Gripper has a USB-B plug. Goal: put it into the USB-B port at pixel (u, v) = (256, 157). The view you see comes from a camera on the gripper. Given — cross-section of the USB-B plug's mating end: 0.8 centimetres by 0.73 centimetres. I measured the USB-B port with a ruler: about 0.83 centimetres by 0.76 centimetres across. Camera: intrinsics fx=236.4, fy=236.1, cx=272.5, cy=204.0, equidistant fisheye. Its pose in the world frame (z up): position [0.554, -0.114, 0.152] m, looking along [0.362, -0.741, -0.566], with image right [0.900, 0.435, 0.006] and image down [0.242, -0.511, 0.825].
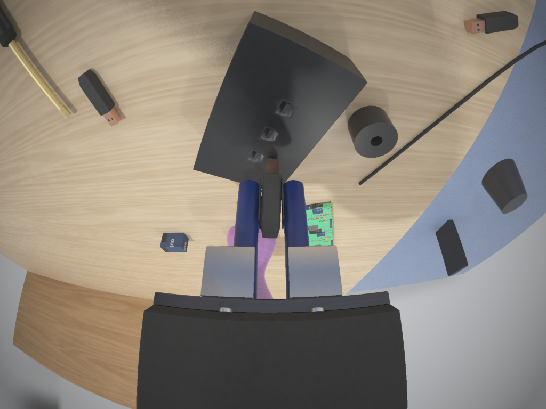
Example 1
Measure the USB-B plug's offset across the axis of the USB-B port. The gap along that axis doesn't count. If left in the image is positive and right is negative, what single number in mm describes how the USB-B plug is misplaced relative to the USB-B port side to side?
-10.0 mm

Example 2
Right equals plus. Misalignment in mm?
10.0 mm

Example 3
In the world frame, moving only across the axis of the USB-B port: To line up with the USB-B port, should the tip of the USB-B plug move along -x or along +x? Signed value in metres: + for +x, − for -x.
-0.0097

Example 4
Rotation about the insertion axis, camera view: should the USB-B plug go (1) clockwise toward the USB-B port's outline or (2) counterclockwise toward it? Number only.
1

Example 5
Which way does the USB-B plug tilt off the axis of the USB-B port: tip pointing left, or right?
Right

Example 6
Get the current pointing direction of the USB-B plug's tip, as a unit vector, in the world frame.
[0.01, 0.07, -1.00]

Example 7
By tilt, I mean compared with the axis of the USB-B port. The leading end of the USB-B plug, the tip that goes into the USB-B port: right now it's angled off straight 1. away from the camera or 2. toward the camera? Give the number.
2

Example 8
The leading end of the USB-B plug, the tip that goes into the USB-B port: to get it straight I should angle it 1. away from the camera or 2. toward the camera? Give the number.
1

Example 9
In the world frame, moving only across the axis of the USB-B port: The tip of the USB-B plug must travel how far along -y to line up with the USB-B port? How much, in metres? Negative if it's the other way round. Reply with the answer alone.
0.0027

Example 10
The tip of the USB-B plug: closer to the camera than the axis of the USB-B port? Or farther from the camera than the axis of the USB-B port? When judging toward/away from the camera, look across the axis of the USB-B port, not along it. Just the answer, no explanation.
Farther

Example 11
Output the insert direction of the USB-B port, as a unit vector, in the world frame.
[0.00, 0.00, -1.00]
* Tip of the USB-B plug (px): [273, 162]
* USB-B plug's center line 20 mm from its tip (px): [271, 190]
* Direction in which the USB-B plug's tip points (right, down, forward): [0.04, -0.86, 0.52]
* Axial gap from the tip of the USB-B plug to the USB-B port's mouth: 0.0031 m
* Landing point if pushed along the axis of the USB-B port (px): [273, 159]
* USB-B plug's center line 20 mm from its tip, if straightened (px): [273, 189]
